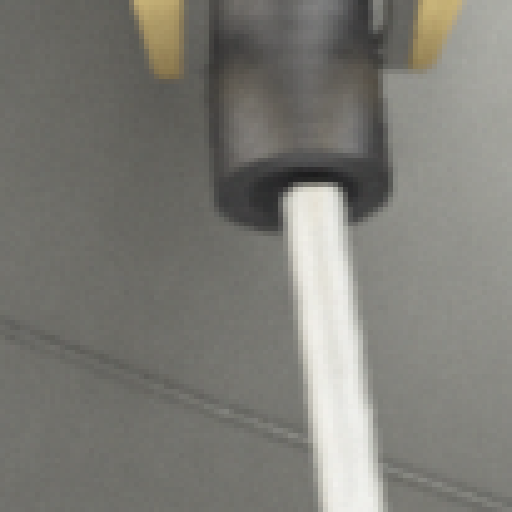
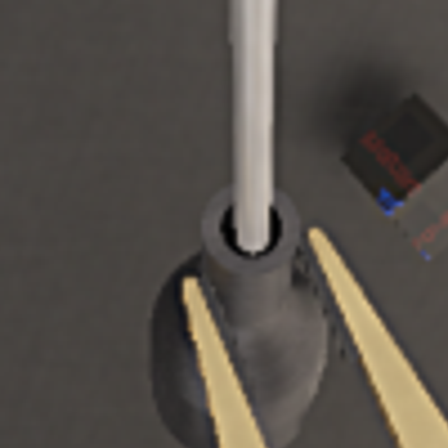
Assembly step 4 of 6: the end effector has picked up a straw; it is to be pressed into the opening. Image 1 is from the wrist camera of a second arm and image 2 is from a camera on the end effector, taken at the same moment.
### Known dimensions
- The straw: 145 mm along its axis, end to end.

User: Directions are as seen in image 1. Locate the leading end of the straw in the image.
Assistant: (312, 199)

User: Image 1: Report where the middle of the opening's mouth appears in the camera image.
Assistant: (303, 194)

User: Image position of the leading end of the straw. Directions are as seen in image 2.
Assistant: (252, 236)

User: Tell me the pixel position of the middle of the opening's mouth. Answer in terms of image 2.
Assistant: (251, 227)

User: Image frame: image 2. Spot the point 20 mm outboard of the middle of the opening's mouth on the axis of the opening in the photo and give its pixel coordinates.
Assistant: (256, 184)

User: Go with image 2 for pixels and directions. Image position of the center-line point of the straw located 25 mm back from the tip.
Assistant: (252, 182)

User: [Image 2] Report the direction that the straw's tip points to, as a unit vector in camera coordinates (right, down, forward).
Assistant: [0.08, 0.44, 0.89]

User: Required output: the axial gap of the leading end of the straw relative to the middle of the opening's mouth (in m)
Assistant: 0.0015 m

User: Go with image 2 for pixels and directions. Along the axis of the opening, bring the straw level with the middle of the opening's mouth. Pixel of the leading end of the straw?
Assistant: (252, 239)

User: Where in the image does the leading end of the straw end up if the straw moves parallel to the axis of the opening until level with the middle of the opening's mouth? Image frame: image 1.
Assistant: (311, 183)

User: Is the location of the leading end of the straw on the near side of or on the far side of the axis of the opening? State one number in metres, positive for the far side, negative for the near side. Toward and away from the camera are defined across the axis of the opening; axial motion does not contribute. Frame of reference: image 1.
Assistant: -0.0017

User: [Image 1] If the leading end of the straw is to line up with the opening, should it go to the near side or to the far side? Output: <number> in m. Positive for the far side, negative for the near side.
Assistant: +0.0017
